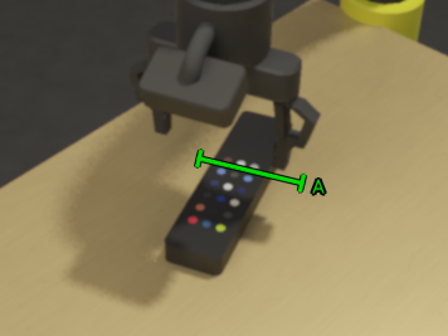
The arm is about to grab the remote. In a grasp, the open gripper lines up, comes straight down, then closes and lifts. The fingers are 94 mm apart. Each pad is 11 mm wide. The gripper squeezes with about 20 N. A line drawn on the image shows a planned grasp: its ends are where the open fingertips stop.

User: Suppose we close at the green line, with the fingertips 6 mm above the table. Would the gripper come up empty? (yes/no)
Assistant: no
